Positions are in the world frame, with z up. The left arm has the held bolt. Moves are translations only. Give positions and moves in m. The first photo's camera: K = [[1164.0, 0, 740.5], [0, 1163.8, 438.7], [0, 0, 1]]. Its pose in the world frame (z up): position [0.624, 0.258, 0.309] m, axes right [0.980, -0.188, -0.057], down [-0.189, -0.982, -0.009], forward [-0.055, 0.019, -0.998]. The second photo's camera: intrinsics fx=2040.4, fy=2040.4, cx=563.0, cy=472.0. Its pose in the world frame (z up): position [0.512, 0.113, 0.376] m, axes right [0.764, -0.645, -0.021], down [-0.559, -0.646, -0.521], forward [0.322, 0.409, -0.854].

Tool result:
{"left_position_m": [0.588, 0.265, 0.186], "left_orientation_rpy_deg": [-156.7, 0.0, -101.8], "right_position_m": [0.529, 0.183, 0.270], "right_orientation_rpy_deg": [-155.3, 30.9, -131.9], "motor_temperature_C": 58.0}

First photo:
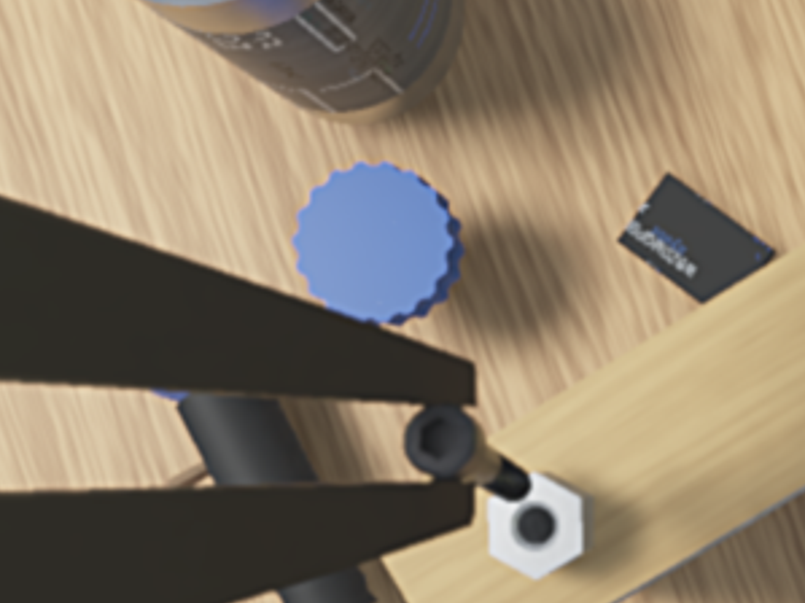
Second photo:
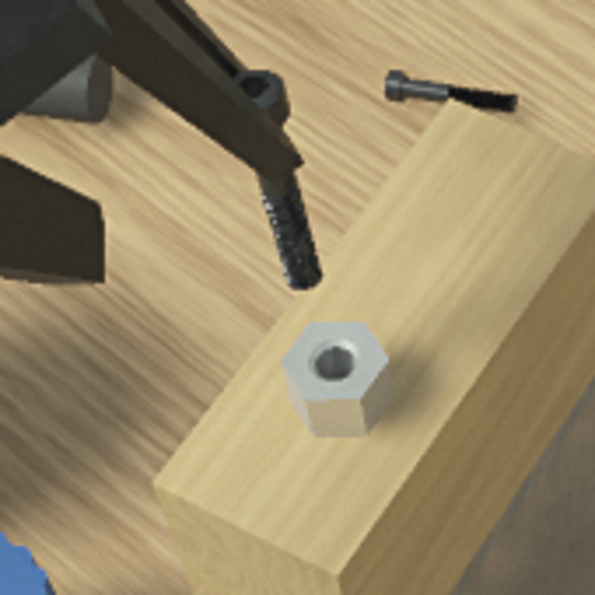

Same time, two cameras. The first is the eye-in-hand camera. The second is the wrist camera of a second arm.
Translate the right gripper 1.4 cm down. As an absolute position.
[0.529, 0.183, 0.256]
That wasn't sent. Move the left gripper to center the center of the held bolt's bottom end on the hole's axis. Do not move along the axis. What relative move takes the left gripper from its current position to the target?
[-0.001, -0.006, 0.000]
